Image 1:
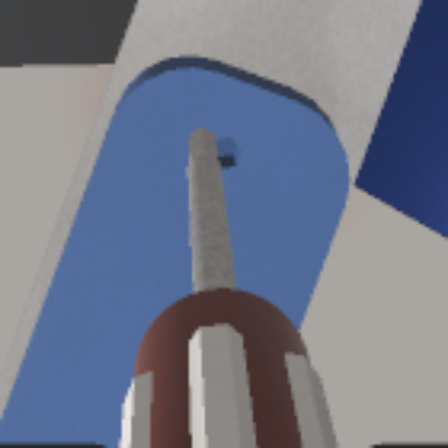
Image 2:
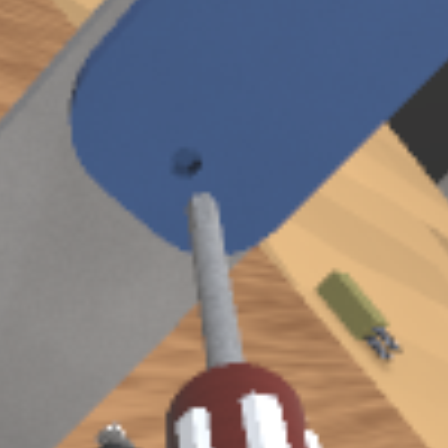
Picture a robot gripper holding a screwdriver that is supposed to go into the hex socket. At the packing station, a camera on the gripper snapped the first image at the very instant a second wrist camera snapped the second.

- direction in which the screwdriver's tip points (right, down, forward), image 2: [0.00, -0.58, 0.82]
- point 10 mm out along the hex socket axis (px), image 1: [229, 181]
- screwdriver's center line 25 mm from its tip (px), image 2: [214, 292]
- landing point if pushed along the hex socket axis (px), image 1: [200, 130]
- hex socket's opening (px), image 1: [225, 153]
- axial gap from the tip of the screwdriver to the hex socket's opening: 4.3 mm
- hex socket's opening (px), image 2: [185, 163]
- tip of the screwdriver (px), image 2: [201, 205]

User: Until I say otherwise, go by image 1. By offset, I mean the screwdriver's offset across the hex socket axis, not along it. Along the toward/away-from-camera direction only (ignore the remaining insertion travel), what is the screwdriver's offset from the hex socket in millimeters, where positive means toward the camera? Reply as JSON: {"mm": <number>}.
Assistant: {"mm": 3.2}

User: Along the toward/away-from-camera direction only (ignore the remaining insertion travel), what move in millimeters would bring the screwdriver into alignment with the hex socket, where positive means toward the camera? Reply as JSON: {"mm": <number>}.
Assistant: {"mm": -3.2}
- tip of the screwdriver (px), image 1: [201, 141]
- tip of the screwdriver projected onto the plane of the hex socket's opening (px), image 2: [199, 192]
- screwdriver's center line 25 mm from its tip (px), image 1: [208, 221]
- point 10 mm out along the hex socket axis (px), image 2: [189, 193]

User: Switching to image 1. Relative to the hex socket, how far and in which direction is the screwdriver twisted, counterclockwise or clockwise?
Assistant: It's twisted 20° counterclockwise.

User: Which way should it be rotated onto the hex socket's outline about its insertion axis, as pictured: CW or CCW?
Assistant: CW
